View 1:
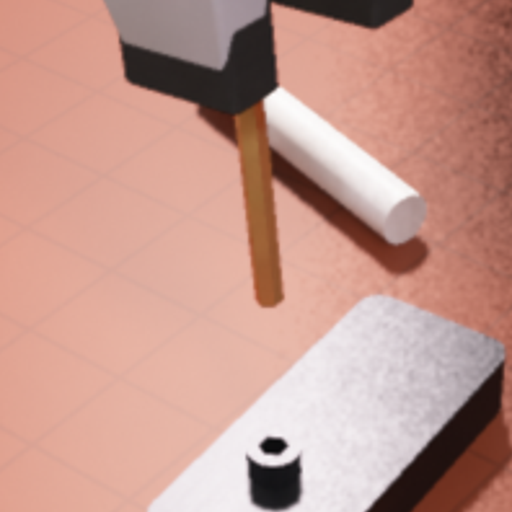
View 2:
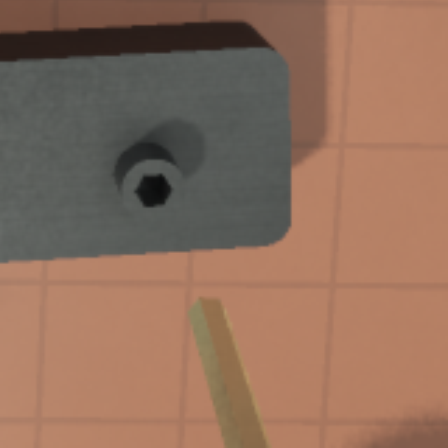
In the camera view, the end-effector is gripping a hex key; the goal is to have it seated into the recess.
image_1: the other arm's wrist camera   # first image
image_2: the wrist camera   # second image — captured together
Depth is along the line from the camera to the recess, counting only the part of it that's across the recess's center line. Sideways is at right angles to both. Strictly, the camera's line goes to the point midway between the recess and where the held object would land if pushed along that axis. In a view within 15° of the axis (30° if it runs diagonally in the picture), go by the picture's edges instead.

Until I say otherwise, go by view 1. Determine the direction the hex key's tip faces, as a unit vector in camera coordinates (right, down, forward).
[0.06, 0.74, 0.67]
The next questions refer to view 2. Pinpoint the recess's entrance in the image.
(153, 190)
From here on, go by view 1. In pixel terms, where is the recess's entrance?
(273, 446)
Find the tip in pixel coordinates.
(269, 301)
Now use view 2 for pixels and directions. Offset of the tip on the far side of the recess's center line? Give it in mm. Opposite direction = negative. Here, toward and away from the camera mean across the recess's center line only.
0
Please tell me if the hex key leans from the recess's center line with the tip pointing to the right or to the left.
right
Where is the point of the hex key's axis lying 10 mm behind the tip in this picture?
(236, 406)
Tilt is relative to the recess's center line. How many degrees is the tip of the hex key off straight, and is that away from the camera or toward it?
5°, toward the camera
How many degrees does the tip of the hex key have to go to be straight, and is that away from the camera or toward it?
5°, away from the camera
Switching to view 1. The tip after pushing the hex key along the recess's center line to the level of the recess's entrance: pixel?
(275, 445)
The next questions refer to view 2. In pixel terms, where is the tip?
(207, 311)
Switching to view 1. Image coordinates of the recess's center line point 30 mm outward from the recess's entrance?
(265, 235)
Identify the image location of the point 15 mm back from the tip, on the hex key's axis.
(256, 176)
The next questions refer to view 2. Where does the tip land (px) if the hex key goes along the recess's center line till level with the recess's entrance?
(151, 189)
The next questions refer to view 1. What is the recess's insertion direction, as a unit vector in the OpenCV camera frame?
[0.00, 0.66, 0.75]
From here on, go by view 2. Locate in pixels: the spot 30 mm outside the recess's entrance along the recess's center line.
(240, 382)
